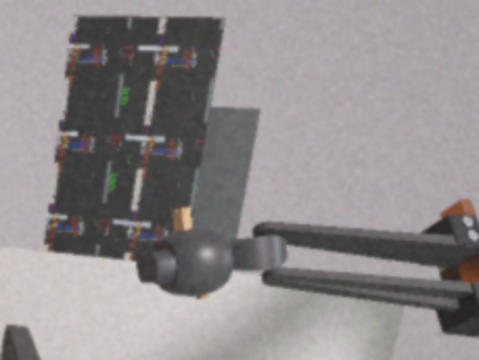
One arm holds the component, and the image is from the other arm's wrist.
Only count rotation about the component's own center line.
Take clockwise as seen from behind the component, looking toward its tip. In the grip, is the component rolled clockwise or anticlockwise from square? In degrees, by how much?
anticlockwise, 30°
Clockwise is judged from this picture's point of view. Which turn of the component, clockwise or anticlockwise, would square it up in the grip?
anticlockwise
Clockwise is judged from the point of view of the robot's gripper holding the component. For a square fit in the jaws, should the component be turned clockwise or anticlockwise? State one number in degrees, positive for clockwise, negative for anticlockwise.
30
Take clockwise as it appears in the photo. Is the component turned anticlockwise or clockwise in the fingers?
clockwise
